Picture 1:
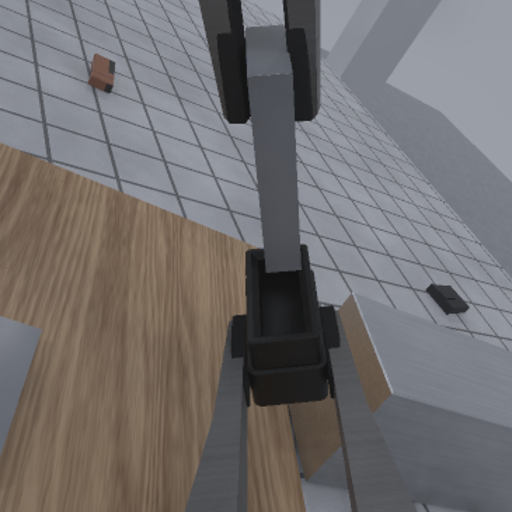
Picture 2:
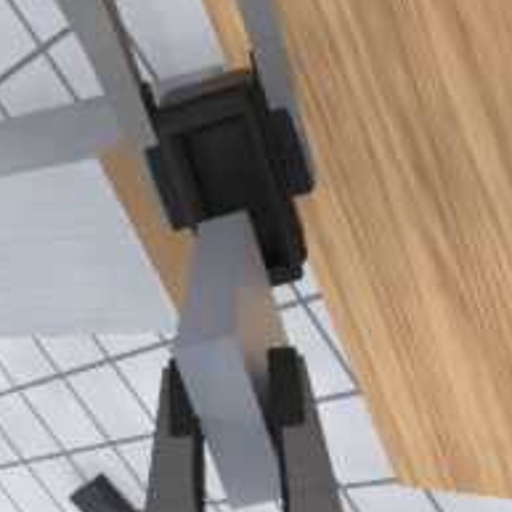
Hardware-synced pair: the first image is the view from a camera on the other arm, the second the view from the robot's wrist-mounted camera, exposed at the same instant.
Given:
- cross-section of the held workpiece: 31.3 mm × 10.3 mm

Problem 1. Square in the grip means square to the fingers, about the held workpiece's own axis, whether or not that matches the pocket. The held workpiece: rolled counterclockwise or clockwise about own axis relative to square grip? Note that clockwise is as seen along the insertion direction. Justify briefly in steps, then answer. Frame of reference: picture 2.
Across its tip, its midline runs from (221, 289) to (267, 277)
Square in the fingers, that would run from (220, 285) to (268, 281)
So it's rolled about 12° counterclockwise
=> Counterclockwise
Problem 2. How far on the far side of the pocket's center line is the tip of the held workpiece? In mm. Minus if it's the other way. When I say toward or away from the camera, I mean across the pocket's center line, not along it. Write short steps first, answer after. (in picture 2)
Picture 2: tip at (244, 283), pocket at (232, 206)
Picture 1: tip at (280, 238), pocket at (279, 288)
Let g be the gap along the axis, d the offset away from picture 2's camera, and s the offset to the right in picture 2
s ≈ 2.8 mm
In picture 2 it looks 16.2 mm out along the axis: 0.32 g + 0.95 d - 0.02 s = 16.2
In picture 1 it looks 15.5 mm out along the axis: 0.73 g + 0.64 d + 0.23 s = 15.5
Solving: g = 7.6 mm, d = 14.6 mm
=> 14.6
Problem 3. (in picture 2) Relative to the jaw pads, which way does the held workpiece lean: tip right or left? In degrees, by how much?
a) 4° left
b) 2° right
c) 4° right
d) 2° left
c
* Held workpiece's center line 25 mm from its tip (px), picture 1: (275, 168)
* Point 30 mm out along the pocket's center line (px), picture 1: (269, 207)
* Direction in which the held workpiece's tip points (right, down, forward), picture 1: [0.05, 0.74, 0.68]
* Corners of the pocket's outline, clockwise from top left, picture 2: (179, 141), (238, 123), (283, 268), (227, 284)
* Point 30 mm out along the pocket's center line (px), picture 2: (231, 257)
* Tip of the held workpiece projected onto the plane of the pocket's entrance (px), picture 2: (244, 270)
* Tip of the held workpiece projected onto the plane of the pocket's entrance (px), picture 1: (282, 257)
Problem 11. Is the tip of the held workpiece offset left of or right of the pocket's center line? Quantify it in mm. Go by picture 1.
2.2 mm right
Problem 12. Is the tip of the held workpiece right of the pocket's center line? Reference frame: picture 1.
Yes
